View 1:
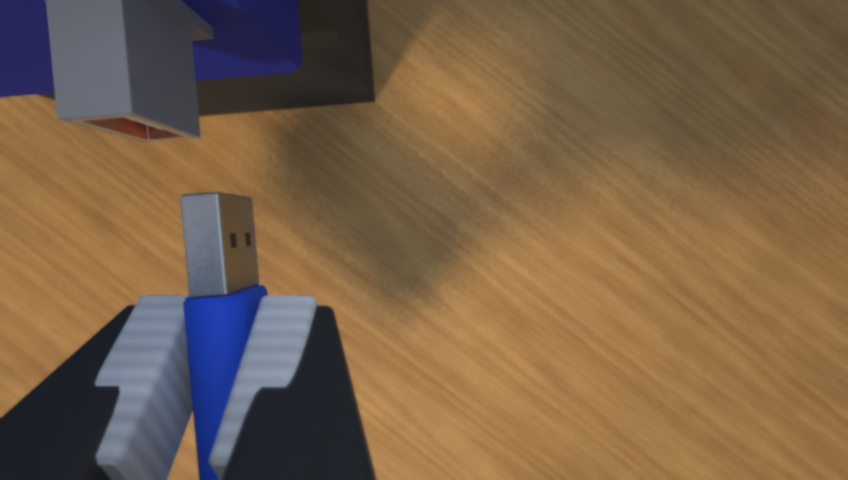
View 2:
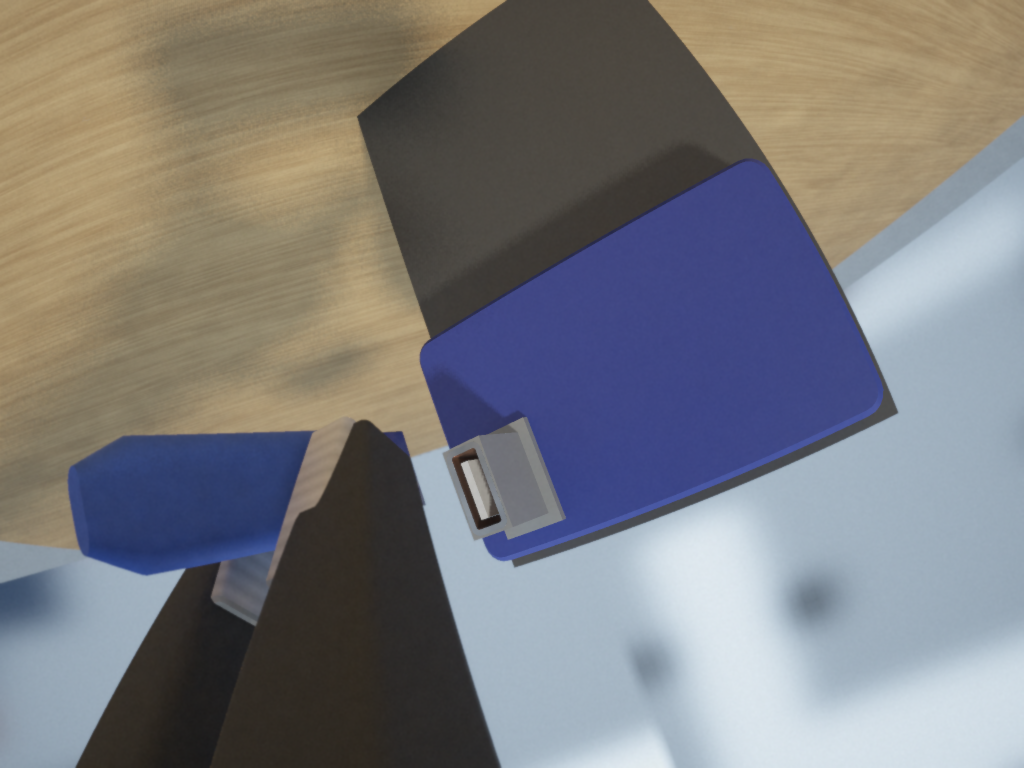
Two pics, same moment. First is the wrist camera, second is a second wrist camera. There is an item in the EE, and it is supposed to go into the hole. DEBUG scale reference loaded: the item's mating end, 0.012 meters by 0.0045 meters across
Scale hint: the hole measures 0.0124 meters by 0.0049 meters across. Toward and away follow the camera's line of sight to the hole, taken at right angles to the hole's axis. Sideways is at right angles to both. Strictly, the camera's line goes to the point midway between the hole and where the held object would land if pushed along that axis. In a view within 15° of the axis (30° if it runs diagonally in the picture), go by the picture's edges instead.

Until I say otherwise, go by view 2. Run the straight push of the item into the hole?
Not yet. Shift the item 5 mm down in the image and 7 mm towards the camera. Then push it straight in.
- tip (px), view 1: [219, 195]
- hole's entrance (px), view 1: [137, 129]
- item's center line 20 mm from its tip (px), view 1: [233, 354]
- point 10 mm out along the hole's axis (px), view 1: [145, 216]
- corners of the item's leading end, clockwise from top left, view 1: [178, 194], [218, 191], [252, 196], [219, 199]
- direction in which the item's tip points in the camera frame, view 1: [-0.08, -1.00, -0.03]
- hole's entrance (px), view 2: [476, 489]
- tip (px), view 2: [404, 472]
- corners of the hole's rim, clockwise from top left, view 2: [451, 457], [474, 446], [502, 521], [477, 530]
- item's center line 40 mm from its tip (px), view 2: [162, 502]
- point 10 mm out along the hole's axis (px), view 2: [438, 497]
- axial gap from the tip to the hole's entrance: 8 mm
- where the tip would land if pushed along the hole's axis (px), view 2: [434, 467]
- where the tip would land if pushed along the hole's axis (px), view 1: [213, 133]
